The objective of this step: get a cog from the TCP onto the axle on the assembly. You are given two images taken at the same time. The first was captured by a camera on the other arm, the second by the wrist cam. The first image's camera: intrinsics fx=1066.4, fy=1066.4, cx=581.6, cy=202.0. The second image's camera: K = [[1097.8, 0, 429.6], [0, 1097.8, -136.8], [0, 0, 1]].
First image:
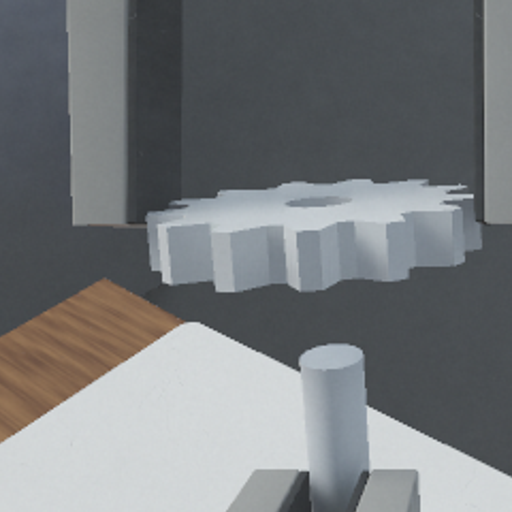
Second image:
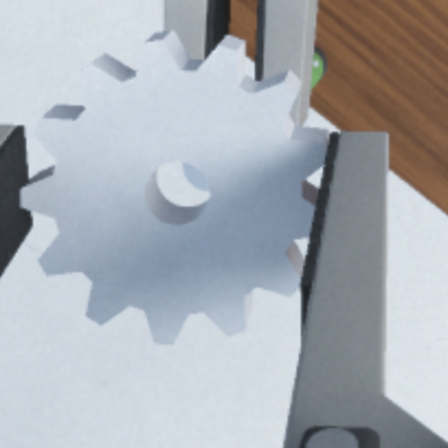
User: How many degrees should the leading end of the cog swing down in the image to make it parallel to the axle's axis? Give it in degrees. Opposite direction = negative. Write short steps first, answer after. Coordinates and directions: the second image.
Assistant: Leading end at [187, 176]
10 mm back along its center line: [172, 200]
If it were straight, that would be at [171, 192]
The difference has a component of 8.4 px down in the image
At about 7.34 px/mm, that's 8.4 / 7.34 = 1.1 mm
Its rear end leans asin(1.1 / 10) = 6° that way, so its leading end points up in the image
So: 6
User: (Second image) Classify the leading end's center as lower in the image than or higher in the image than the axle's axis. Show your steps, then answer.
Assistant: Leading end at [187, 176], axle at [209, 163]
Gap along the axis ≈ 16.0 mm
Pushed straight on, it lands at [209, 154]
Its miss has a component of 9.1 px up in the image
Scale that way ≈ 6.26 px/mm
Offset = 9.1 / 6.26 = 1.5 mm
So: Higher
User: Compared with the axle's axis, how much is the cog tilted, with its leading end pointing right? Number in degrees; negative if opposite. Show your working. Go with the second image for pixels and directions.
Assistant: Leading end at [187, 176]
10 mm back along its center line: [172, 200]
If it were straight, that would be at [171, 192]
The difference has a component of 1.8 px right
At about 7.2 px/mm, that's 1.8 / 7.2 = 0.2 mm
Its rear end leans asin(0.2 / 10) = 1° that way, so its leading end points left
So: -1
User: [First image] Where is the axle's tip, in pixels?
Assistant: [331, 356]
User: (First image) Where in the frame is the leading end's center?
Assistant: [322, 253]
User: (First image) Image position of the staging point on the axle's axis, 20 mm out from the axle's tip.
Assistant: [322, 223]
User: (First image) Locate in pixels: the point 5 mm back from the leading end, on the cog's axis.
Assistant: [319, 218]
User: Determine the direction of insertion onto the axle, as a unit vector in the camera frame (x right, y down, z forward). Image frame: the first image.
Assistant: [0.00, 0.96, 0.27]
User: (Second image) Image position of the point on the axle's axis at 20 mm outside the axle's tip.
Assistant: [181, 192]
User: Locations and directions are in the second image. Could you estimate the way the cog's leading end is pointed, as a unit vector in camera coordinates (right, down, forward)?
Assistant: [-0.02, -0.05, 1.00]
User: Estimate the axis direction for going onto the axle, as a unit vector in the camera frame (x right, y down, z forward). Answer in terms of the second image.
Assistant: [0.01, 0.07, 1.00]
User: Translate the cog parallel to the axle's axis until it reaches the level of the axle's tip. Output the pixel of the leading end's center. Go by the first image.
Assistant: [329, 360]
